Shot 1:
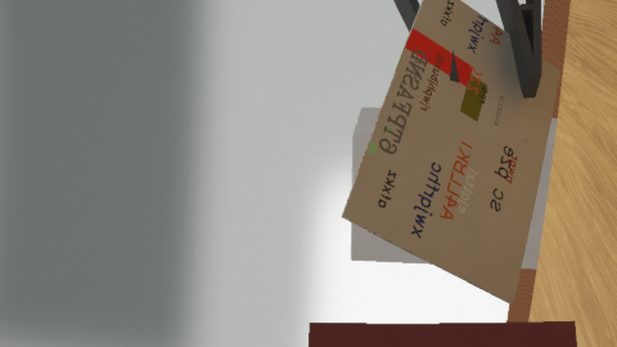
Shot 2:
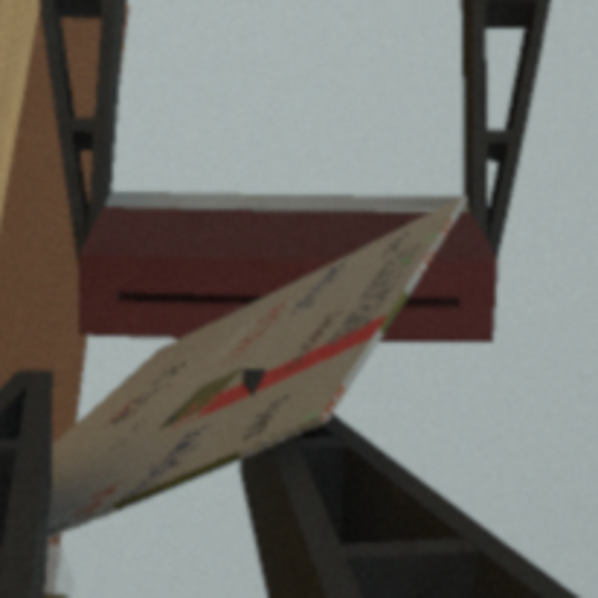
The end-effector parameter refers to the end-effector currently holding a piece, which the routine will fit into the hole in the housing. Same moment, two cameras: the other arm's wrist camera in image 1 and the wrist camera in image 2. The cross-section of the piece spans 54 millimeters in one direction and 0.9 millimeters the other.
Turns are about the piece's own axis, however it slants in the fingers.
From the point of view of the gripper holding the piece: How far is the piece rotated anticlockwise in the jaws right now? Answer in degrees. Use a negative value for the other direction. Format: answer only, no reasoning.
32

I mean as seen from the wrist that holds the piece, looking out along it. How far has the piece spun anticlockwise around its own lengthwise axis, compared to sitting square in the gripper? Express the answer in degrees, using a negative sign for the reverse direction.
32

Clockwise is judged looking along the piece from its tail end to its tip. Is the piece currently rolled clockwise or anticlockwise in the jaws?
anticlockwise

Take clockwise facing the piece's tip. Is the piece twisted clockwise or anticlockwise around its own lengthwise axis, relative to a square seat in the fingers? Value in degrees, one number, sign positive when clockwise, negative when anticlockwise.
32
